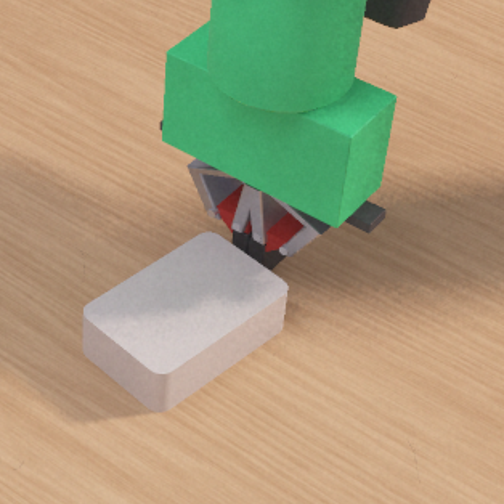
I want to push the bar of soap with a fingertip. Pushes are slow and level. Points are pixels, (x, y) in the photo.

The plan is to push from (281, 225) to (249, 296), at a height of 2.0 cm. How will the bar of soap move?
It slides, and turns clockwise by about 10° (seen from above).
